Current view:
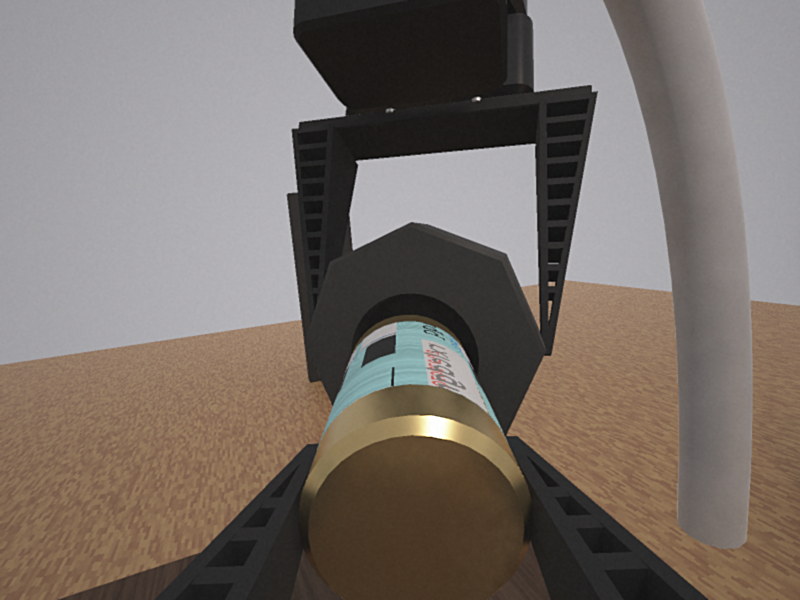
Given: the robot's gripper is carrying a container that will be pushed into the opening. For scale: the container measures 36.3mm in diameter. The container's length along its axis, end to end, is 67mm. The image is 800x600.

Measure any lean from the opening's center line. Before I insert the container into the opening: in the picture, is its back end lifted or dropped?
Dropped

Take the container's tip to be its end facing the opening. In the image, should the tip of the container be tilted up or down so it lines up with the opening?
down

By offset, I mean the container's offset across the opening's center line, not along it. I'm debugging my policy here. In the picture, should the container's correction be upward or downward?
Upward

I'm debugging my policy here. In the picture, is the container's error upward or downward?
Downward

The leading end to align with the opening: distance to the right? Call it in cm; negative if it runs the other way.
0.0

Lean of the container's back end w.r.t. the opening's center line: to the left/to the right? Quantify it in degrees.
14.9° right

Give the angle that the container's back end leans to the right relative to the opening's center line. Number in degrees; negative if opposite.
14.9

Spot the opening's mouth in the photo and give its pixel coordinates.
[412, 358]

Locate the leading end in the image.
[408, 370]

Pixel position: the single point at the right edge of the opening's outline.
[478, 363]

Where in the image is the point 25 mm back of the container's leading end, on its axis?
[410, 406]

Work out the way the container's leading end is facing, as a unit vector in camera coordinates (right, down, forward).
[0.00, -0.20, 0.98]

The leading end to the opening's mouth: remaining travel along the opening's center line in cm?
0.5 cm

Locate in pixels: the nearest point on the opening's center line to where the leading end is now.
[408, 362]

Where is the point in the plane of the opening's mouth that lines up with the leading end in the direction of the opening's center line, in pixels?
[412, 365]

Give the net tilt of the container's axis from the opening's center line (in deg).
15.1
